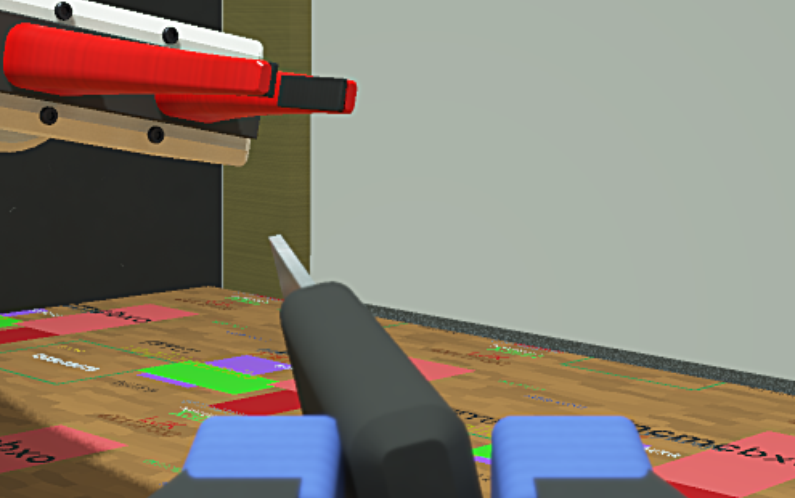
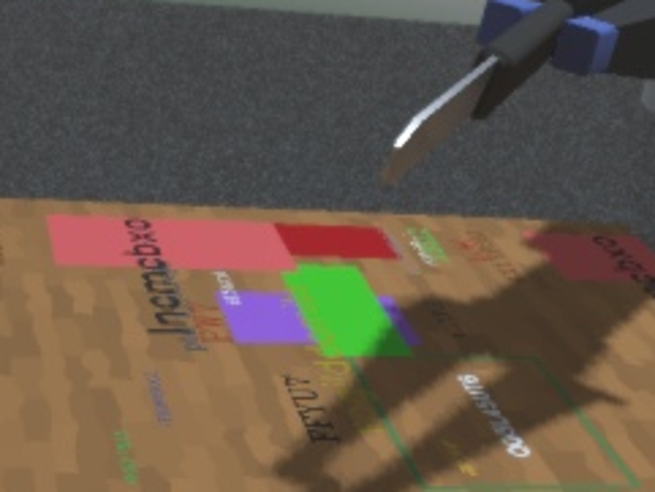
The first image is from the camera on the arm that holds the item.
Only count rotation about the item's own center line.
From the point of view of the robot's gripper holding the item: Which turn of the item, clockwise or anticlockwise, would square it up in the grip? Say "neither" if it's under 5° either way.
clockwise
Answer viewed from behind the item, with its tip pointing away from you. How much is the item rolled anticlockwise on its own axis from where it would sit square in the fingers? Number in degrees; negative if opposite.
13
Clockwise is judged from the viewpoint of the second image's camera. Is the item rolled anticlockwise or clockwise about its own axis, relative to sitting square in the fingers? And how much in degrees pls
13° clockwise
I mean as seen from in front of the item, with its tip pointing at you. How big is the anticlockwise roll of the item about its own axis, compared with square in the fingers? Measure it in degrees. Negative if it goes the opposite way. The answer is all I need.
-13
